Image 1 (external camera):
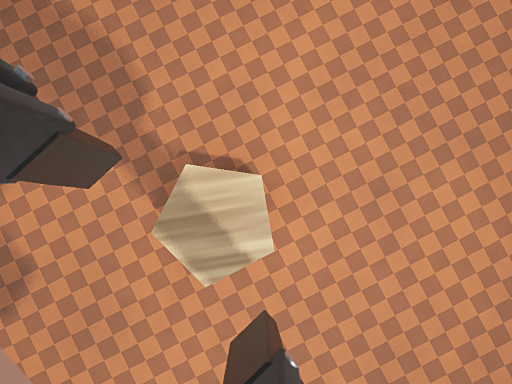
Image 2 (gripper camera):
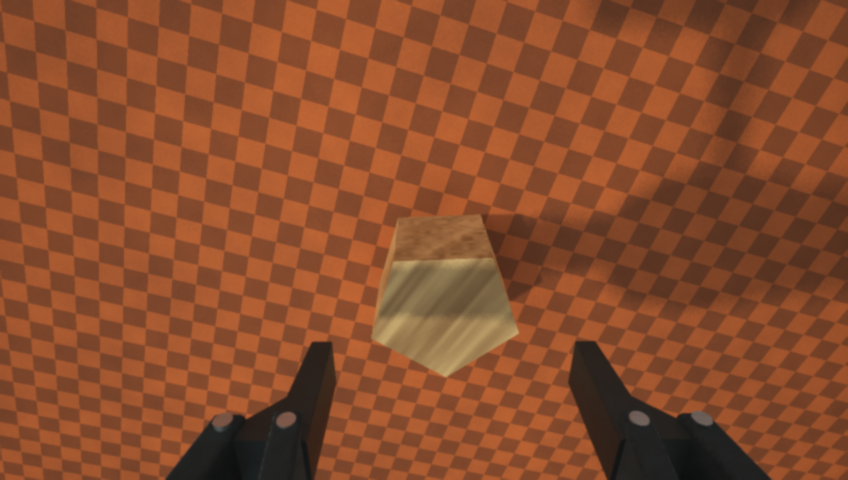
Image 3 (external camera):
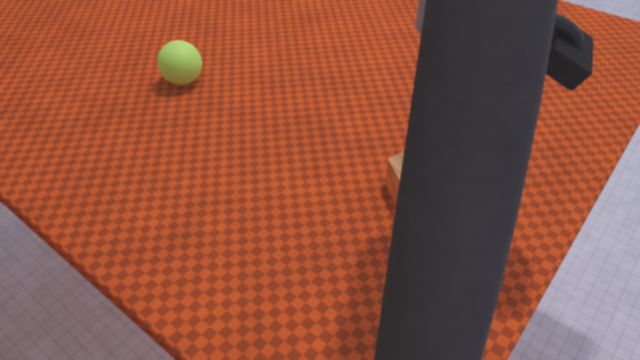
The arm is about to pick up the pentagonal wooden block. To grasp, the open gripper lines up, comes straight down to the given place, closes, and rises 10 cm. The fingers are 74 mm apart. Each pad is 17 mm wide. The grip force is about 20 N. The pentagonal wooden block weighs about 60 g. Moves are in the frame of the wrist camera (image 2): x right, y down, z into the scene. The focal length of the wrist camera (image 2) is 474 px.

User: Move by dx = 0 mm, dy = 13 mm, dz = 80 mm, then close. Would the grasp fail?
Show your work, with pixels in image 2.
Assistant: Open fingertips: [365, 346] and [519, 345]
Their height above the table: 17 mm
Way in: clear.
The fingers overlap it by 25 mm from their tips.
They meet a corner or a slope.
That's too steep for friction to hold.
Answer: Yes.

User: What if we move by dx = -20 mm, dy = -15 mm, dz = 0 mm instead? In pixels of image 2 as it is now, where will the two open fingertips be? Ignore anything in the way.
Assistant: [270, 314] and [507, 313]
